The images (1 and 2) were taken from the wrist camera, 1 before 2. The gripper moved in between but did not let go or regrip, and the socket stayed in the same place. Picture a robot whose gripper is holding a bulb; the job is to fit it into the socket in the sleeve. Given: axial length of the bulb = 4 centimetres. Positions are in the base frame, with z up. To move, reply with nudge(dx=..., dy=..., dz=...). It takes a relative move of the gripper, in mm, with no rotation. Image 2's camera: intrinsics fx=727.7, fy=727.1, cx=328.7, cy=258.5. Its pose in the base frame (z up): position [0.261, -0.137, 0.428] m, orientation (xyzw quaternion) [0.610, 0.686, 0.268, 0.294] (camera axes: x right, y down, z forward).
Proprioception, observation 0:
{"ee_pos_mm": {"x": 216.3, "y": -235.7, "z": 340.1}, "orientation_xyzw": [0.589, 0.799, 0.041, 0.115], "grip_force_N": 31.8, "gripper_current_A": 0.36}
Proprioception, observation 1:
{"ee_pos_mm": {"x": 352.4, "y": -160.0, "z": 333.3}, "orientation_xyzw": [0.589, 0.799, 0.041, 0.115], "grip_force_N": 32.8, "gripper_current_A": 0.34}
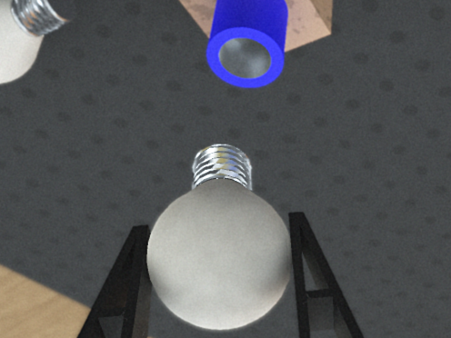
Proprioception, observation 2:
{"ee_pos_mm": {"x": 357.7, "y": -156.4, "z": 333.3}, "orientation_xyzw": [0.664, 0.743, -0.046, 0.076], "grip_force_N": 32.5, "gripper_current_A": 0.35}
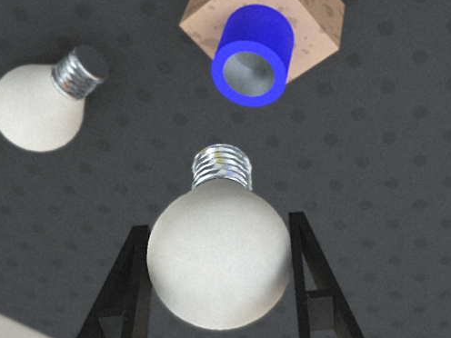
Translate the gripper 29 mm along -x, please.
nudge(dx=-29.0, dy=0.0, dz=0.0)
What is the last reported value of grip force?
32.5 N
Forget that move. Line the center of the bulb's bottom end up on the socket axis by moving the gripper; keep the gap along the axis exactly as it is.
nudge(dx=0.9, dy=0.2, dz=0.0)
